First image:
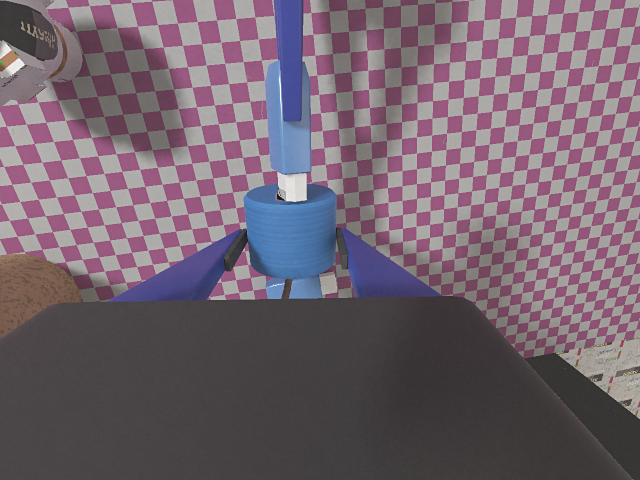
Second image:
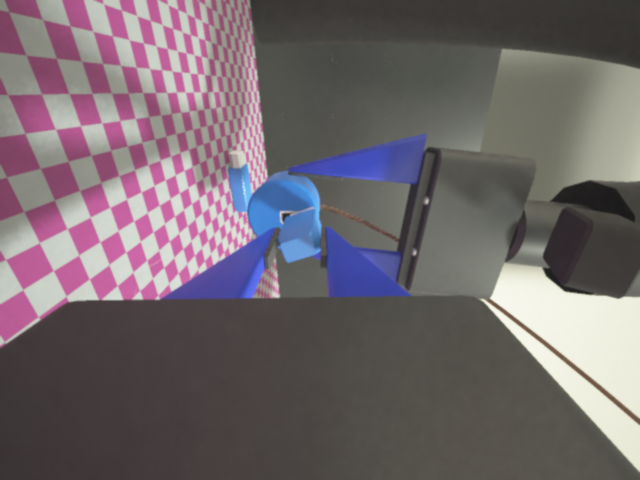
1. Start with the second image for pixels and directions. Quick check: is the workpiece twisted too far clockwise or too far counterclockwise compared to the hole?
counterclockwise

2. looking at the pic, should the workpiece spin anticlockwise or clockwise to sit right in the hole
clockwise

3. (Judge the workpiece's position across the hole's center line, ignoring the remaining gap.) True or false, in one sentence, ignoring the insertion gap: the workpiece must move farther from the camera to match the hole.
True, it must move farther from the camera.

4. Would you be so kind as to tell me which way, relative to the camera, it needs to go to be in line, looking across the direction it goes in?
Away from the camera

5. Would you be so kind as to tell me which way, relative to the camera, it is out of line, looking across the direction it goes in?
Toward the camera

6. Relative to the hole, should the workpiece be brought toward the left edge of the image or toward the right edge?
It should be brought toward the left edge.
